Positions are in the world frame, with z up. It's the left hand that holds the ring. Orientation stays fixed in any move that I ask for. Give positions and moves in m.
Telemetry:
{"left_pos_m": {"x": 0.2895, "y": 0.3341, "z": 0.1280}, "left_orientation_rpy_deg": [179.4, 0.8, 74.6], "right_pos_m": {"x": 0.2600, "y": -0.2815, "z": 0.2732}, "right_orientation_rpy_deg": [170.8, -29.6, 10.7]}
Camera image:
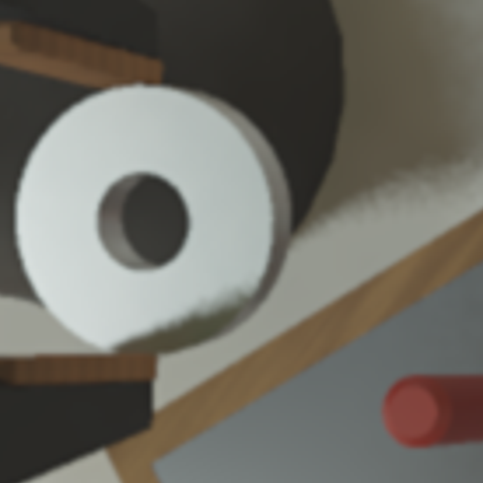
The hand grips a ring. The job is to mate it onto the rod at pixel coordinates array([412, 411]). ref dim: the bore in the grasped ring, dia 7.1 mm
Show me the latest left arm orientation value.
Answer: [179.4, 0.8, 74.6]
